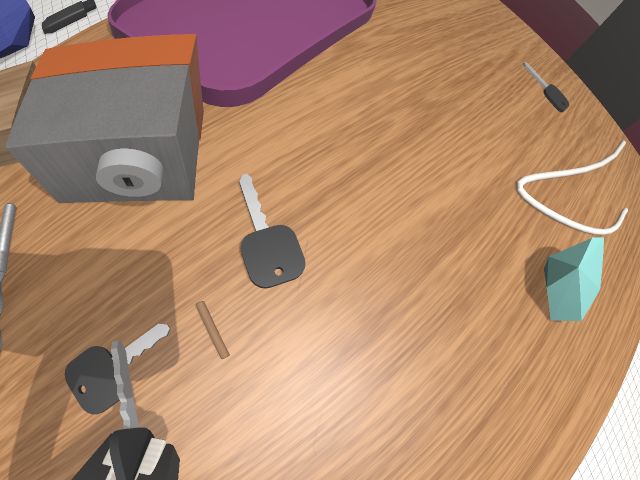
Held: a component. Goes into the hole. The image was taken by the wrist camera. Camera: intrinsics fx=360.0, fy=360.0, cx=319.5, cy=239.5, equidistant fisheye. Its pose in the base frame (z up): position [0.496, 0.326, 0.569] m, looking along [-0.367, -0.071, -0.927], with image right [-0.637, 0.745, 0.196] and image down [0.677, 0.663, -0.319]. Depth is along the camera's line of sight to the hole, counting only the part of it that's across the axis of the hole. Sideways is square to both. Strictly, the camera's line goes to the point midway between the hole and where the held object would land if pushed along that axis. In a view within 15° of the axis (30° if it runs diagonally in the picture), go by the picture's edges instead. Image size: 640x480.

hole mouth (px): [128, 181]
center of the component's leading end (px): [116, 341]
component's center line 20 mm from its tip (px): [125, 398]
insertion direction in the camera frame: [-0.07, -0.95, 0.31]
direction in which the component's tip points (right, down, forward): [-0.28, -0.87, 0.41]
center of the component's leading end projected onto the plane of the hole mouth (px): [130, 180]
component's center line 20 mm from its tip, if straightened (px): [118, 398]
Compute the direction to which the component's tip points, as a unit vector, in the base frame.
[-0.56, -0.82, -0.16]
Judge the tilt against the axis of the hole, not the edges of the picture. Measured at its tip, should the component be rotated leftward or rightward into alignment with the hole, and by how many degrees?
Rightward, 7°
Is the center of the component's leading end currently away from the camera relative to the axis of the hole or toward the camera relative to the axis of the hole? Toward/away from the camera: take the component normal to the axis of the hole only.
toward
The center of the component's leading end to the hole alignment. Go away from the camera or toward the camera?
away
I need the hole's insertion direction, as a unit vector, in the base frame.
[-0.71, -0.70, 0.00]
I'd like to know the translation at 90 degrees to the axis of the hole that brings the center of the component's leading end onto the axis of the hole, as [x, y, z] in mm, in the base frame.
[0.8, -0.9, -1.3]
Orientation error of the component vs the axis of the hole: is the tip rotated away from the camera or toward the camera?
away
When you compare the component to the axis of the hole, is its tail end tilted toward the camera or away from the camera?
toward
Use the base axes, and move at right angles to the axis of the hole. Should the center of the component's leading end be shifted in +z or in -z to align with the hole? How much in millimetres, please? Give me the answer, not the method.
1 mm -z
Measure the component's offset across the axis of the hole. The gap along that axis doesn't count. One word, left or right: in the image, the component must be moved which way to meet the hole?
left
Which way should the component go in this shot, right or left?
It should go left.
